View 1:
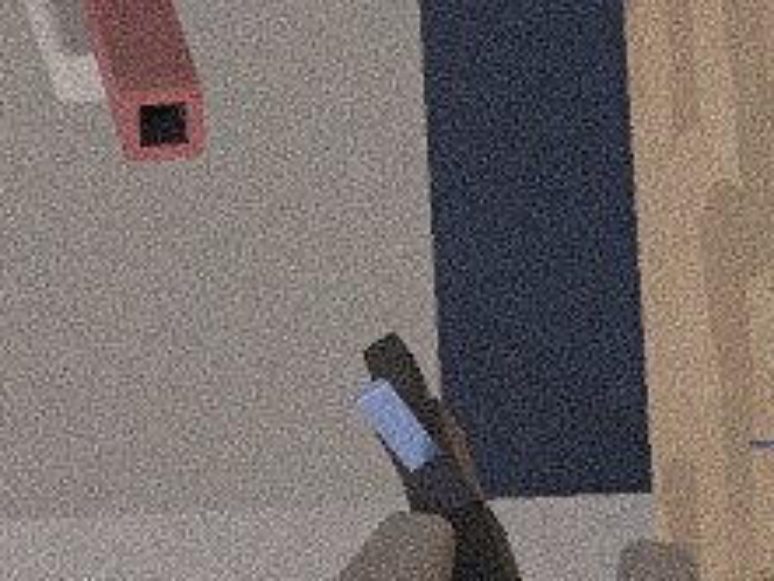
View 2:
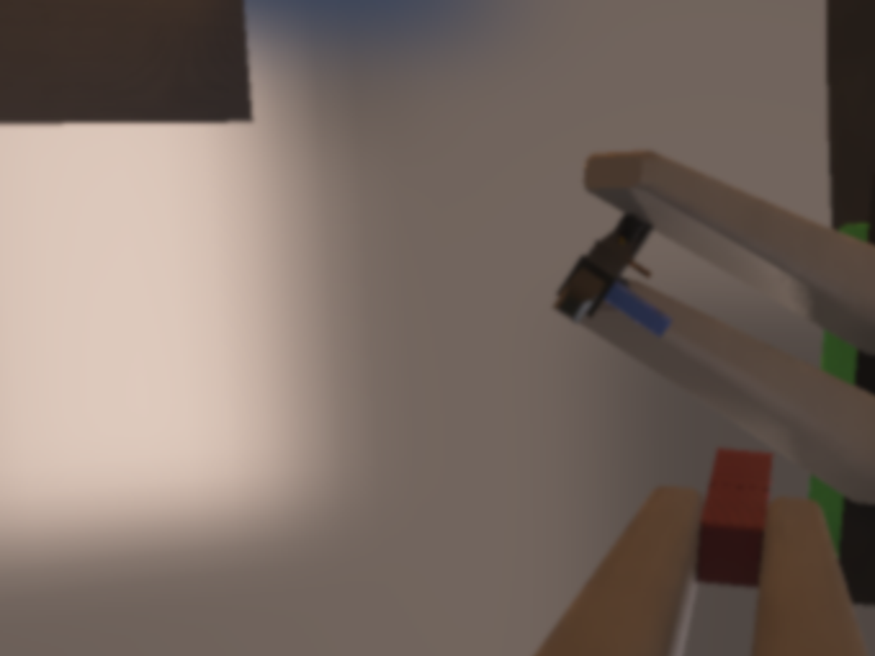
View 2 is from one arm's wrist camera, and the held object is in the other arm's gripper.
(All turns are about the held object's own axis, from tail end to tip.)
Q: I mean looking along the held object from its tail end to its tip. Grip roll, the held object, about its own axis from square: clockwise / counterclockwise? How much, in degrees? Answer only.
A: Counterclockwise, 30 degrees
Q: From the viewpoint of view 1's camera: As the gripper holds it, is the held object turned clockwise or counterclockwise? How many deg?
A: Counterclockwise, 30 degrees
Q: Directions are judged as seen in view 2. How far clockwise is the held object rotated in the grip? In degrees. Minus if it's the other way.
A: 30
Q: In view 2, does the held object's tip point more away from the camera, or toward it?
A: Toward
